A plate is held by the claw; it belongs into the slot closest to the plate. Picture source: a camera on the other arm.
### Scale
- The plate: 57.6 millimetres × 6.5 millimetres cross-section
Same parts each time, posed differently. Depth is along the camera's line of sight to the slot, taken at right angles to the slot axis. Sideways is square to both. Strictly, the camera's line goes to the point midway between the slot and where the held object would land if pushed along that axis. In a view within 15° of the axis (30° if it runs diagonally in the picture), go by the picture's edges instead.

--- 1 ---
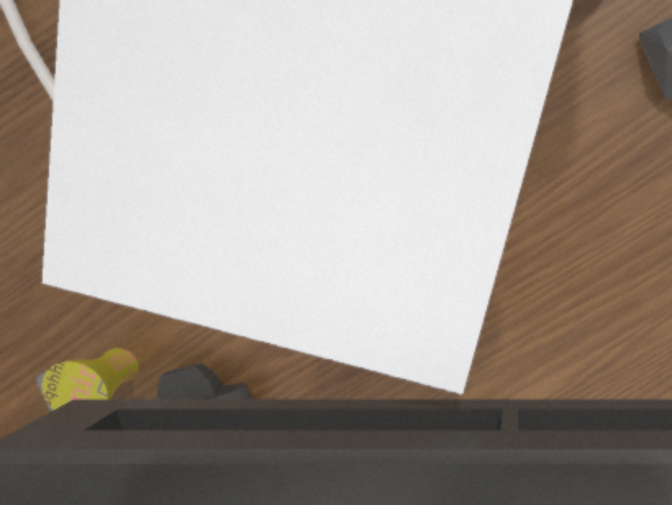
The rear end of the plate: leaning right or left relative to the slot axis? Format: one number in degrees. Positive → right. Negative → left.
15

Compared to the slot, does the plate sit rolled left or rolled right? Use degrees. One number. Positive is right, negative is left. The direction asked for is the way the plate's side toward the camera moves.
2

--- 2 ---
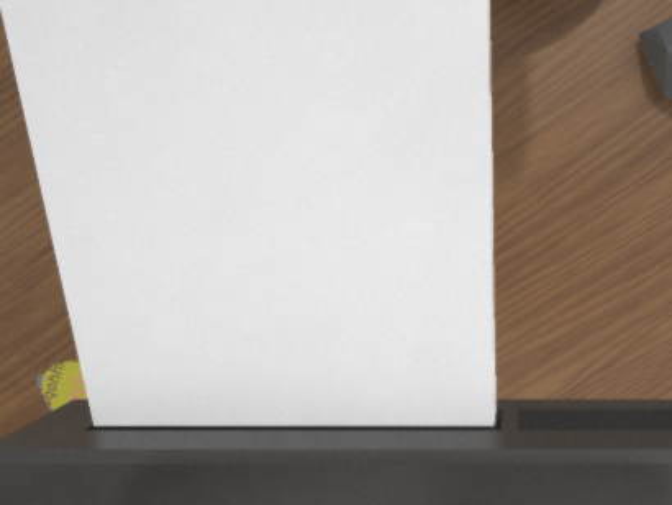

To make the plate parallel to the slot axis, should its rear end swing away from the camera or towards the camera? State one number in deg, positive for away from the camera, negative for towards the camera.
0

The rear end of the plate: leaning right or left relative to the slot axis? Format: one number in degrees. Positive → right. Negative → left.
0

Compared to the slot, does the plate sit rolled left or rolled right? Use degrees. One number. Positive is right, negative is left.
0

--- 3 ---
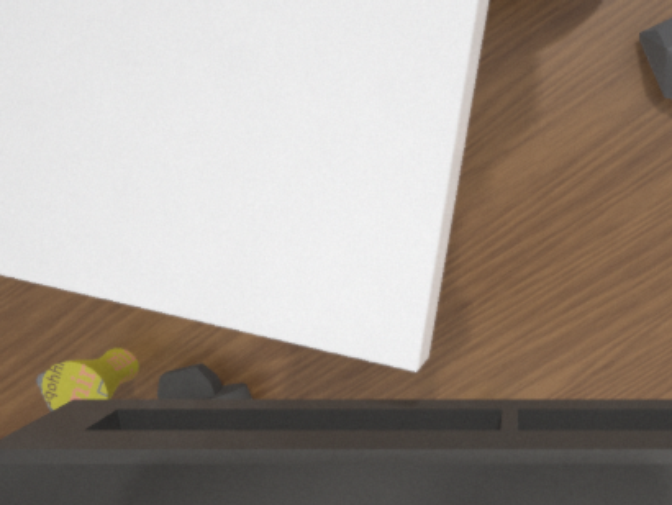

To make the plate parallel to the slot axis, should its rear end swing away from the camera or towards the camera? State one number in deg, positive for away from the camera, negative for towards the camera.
6

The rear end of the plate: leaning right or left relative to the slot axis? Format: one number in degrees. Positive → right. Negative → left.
11

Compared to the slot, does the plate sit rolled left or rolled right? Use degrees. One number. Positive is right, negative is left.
-6

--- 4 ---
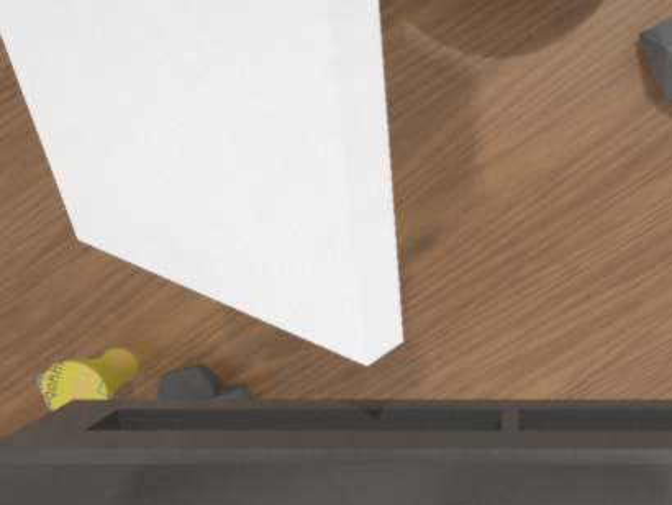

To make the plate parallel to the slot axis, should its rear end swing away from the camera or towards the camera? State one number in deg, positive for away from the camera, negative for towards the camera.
18

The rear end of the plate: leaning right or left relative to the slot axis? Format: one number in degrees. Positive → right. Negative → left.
-4

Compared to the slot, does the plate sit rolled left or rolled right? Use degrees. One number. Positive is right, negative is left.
-31

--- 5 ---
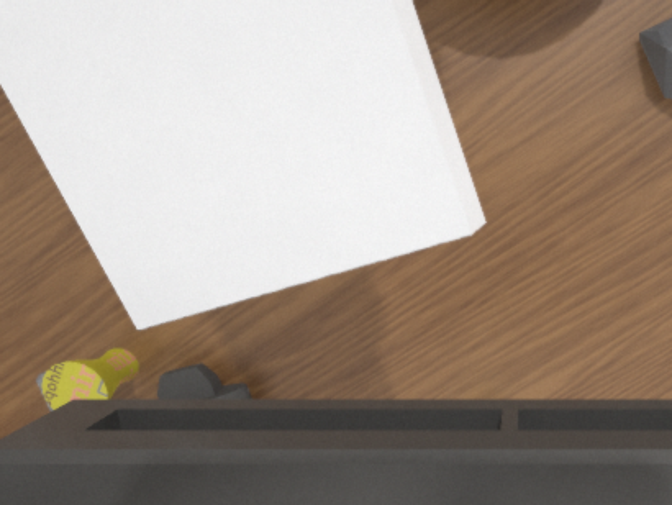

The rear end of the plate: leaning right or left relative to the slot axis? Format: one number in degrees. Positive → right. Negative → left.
-18

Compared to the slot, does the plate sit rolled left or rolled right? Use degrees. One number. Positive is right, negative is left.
-14

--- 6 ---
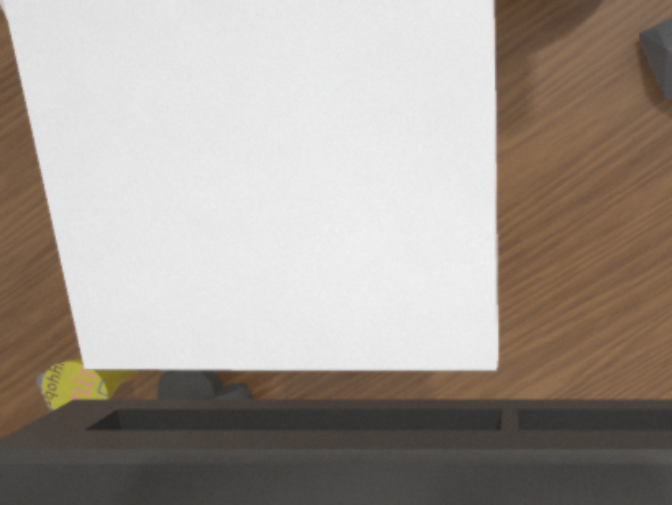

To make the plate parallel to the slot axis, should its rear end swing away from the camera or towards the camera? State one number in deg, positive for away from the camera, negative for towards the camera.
0

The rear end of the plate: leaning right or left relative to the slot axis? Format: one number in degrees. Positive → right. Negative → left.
0

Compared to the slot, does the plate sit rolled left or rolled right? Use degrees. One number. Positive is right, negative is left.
0

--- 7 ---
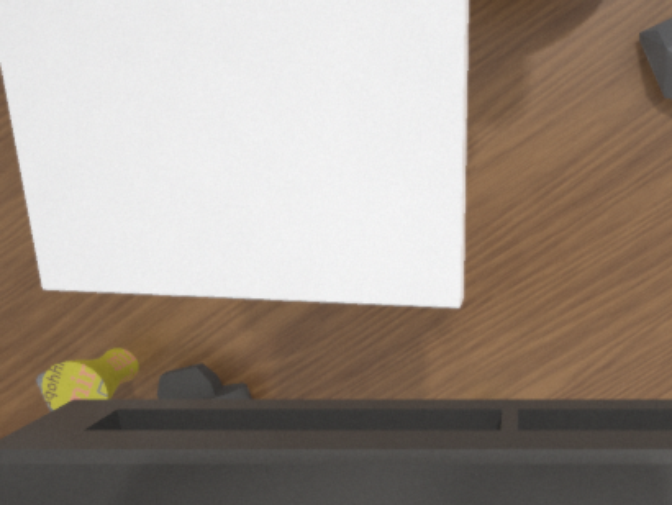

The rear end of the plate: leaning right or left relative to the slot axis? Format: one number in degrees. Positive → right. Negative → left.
3

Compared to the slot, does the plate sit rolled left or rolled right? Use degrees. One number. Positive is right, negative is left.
0
